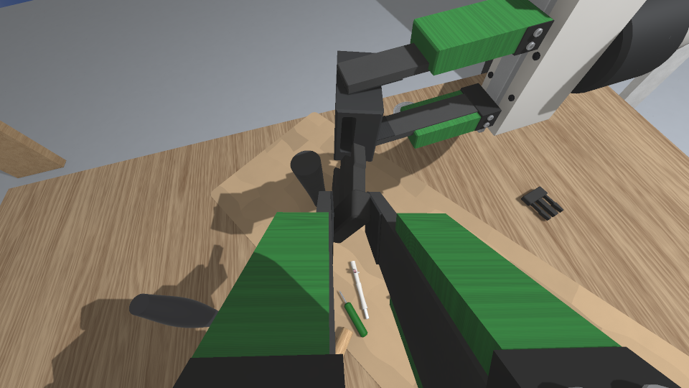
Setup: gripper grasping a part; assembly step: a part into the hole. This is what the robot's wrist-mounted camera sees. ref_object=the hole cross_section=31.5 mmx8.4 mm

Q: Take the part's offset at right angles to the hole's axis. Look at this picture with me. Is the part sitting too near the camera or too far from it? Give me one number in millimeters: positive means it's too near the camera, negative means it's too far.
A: +5.4 mm

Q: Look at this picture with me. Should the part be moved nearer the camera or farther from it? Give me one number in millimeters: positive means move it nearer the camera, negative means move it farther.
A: -5.4 mm

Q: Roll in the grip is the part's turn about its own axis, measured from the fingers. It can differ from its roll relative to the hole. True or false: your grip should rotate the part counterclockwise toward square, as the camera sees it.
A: True

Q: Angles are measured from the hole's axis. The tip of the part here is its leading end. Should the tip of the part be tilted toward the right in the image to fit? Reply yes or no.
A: no

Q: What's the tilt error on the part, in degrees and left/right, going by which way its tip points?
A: 2° right

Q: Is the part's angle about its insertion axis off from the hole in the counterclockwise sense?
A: No.
